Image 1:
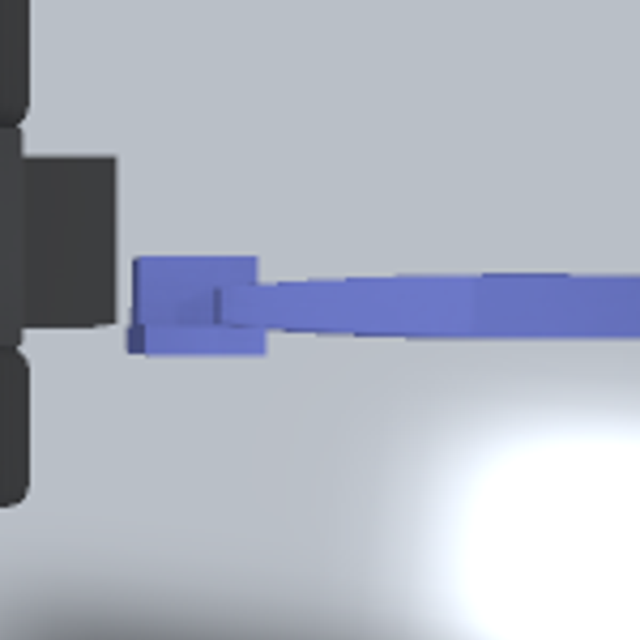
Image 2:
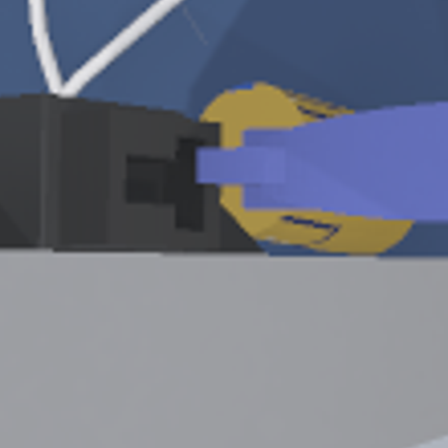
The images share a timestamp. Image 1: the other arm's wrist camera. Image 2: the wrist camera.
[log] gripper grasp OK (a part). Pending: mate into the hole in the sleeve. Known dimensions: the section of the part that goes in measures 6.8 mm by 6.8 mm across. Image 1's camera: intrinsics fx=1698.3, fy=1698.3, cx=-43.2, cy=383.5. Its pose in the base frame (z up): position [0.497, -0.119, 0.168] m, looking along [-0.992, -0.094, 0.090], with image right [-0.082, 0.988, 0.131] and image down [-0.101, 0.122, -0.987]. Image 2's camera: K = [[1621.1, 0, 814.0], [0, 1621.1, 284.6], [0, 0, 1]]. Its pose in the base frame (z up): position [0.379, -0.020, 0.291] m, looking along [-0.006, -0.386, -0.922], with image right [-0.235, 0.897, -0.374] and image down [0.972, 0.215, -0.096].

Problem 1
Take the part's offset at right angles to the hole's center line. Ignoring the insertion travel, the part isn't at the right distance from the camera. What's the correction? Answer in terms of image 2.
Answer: Bring it closer to the camera.

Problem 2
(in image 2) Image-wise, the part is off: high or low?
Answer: High

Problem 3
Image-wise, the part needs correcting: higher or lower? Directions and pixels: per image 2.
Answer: Lower

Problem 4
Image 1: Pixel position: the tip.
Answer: (135, 305)

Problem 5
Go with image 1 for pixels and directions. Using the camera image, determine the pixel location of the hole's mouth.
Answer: (98, 246)

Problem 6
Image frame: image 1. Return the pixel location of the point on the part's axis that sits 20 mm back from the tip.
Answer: (415, 307)

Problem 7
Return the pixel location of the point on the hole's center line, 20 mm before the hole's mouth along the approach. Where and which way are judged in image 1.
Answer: (381, 249)

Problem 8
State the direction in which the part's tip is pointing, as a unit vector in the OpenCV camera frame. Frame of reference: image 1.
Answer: [-1.00, 0.00, -0.10]

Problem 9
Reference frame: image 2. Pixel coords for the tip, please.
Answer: (229, 168)

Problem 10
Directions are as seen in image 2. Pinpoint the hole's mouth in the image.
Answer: (167, 181)

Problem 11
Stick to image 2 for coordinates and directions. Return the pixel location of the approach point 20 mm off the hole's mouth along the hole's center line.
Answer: (340, 172)

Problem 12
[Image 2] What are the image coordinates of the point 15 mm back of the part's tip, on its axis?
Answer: (358, 165)

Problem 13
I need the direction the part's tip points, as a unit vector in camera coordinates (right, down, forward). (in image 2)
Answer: [-0.86, -0.02, 0.50]

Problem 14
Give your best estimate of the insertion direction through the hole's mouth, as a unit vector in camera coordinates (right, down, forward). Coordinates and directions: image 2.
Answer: [-0.86, 0.00, 0.50]

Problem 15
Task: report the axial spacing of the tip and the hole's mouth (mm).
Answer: 3 mm

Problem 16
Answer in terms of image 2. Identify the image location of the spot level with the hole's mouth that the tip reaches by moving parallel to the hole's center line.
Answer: (206, 169)

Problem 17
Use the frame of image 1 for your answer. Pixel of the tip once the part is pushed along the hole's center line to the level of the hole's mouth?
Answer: (95, 305)

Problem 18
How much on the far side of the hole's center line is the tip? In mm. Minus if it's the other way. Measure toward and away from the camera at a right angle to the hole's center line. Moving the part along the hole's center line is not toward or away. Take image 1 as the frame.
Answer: 1

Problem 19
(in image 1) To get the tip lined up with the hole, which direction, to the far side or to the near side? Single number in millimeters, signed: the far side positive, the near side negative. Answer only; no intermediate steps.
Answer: -1

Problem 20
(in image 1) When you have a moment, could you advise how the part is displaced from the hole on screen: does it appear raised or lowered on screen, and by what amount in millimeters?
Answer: Lowered, 4 mm

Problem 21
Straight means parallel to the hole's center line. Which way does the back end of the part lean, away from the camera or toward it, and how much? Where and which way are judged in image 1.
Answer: Toward the camera, 2 degrees.

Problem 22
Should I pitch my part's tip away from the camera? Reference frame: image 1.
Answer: No.
